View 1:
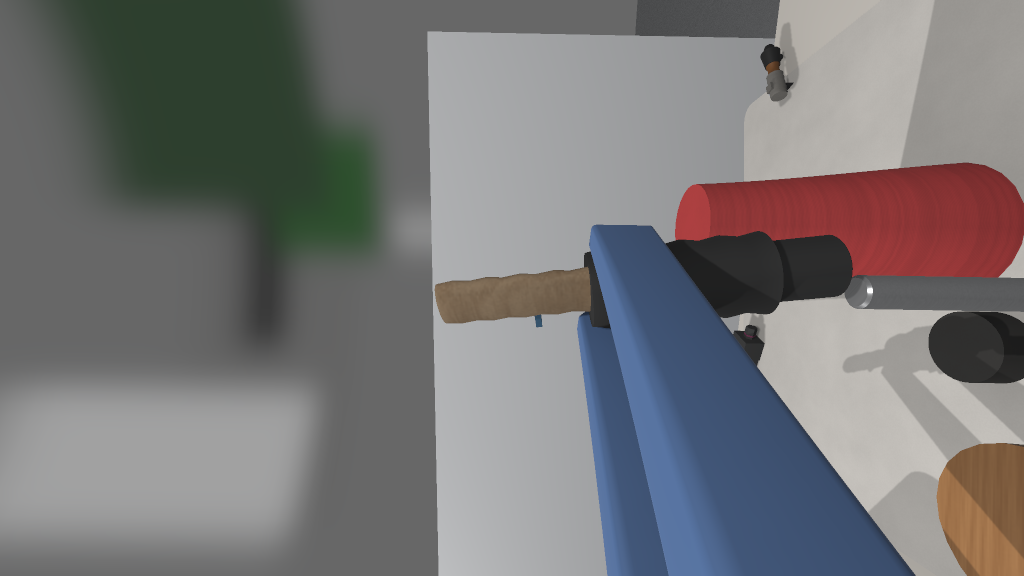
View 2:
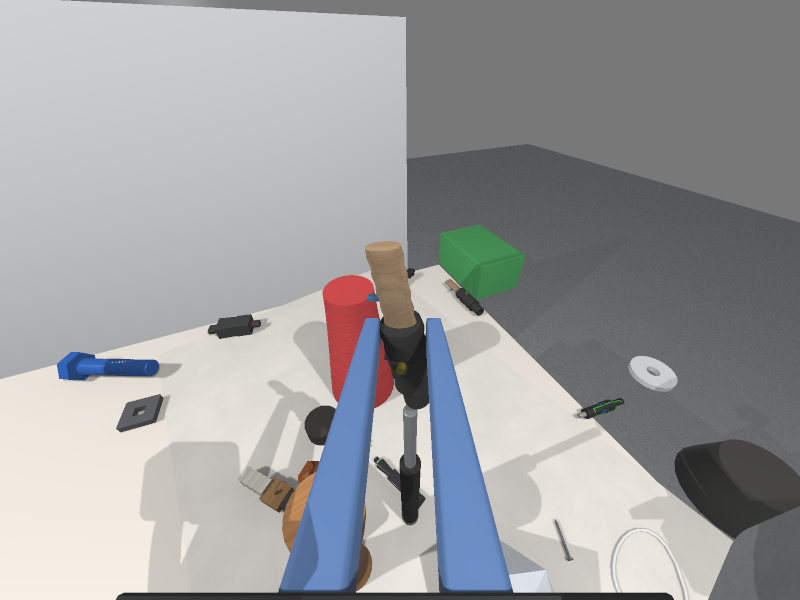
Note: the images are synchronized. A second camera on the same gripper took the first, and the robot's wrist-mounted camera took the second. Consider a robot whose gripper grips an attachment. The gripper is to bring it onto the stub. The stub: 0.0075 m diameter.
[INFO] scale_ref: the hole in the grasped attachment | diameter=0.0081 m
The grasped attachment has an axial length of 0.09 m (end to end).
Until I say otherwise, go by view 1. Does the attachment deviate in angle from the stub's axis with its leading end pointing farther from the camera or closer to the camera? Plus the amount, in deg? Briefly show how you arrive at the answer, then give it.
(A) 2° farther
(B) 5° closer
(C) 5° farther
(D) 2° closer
If it were straight, the attachment would be seen about 53° from end-on
It's seen about 58° from end-on
Its rear end leans 58 - 53 = 5° farther from the camera, so its leading end points closer to the camera
So: B
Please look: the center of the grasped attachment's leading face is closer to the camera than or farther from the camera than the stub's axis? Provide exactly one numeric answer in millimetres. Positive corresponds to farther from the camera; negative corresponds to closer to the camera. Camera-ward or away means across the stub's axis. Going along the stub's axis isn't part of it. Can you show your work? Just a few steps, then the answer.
View 1: leading end at x=831, y=265, stub at x=855, y=291
View 2: leading end at x=417, y=397, stub at x=410, y=409
Let g be the gap along the axis, d the offset away from view 1's camera, and s the offset downward in view 1
s ≈ -5.8 mm
In view 1 it looks 4.3 mm out along the axis: 0.77 g + 0.63 d + 0.02 s = 4.3
In view 2 it looks 3.9 mm across the axis (right is positive): -0.57 d - 0.82 s = 3.9
Solving: g = 4.5 mm, d = 1.5 mm
So: 1.5
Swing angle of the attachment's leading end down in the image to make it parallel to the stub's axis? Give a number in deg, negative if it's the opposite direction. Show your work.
Leading end at x=831, y=265
50 mm back along its center line: x=606, y=287
If it were straight, that would be at x=609, y=261
The difference has a component of 26.1 px down in the image
At about 4.35 px/mm, that's 26.1 / 4.35 = 6.0 mm
Its rear end leans asin(6.0 / 50) = 7° that way, so its leading end points up in the image
So: 7
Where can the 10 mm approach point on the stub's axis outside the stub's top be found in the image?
x=810, y=291
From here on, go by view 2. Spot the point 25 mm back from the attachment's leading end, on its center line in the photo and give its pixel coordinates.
x=410, y=366
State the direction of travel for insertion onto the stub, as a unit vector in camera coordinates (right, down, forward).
[0.00, 0.78, 0.62]
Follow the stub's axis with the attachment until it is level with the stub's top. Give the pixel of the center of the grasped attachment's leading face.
x=417, y=402
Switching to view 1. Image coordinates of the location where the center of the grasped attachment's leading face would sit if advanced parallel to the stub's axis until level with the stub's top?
x=851, y=266
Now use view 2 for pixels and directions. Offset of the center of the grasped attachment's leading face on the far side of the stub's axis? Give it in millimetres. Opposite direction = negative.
4.5
